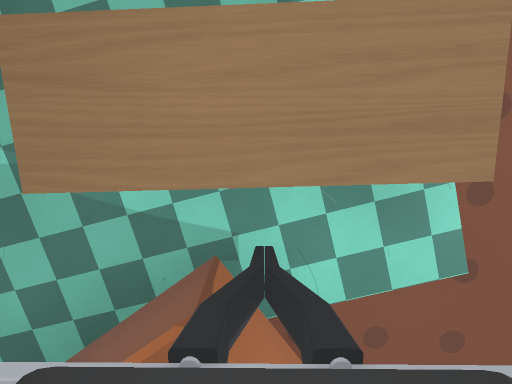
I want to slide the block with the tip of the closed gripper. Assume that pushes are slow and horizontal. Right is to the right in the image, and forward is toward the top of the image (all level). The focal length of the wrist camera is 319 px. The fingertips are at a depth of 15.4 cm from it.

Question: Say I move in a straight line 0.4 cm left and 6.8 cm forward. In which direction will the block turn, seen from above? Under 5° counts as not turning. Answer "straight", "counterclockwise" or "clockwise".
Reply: straight
